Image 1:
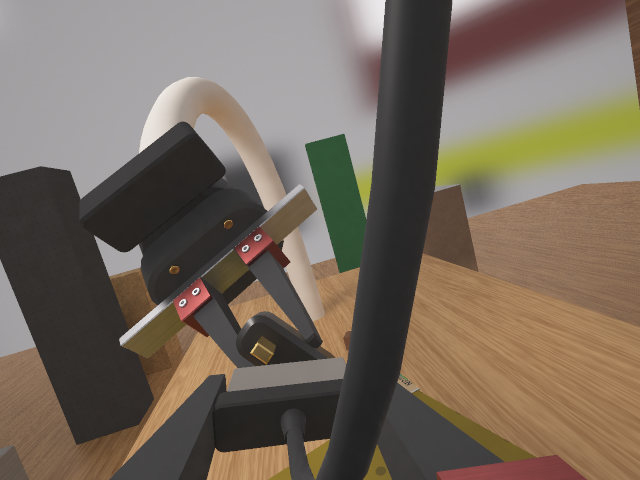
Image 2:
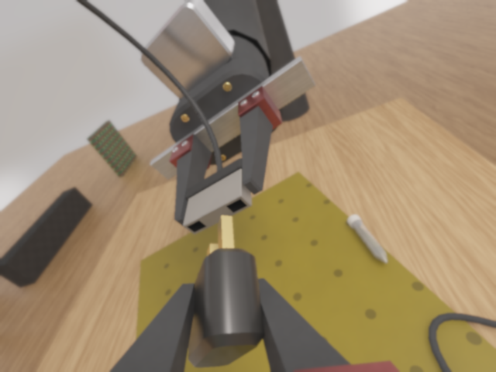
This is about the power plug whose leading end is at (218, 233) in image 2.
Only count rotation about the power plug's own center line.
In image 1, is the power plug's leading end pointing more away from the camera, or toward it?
Toward
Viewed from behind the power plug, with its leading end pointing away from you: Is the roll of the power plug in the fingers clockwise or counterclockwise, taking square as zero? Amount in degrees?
Clockwise, 14 degrees
